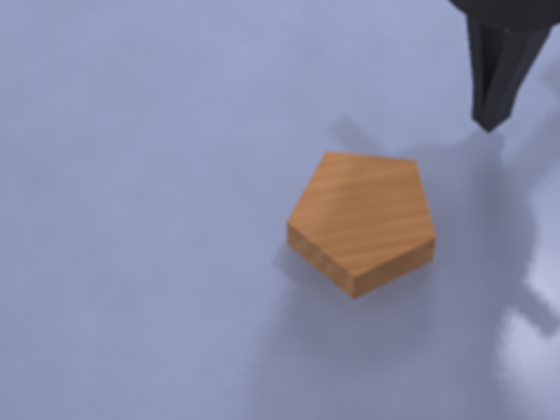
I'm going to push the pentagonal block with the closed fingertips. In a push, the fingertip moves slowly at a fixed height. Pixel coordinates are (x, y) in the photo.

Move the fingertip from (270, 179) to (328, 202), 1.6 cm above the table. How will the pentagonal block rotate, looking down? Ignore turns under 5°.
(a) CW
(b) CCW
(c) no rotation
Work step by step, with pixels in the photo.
In the photo, it goes mostly right.
The center of mass is at (363, 220). Projected to the push's height, it's at (363, 215).
The push's line passes through the center of mass.
Pushing right, through the center of mass, slides it with almost no turn.
Answer: c
